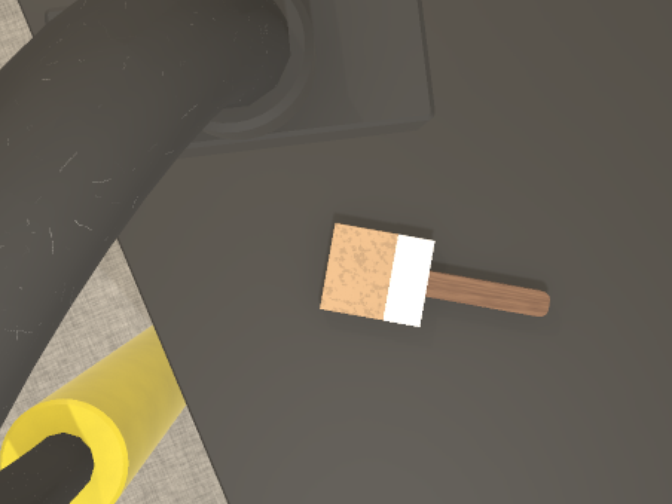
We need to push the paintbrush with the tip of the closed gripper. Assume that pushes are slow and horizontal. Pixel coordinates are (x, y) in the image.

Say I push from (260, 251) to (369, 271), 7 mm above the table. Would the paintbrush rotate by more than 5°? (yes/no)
no
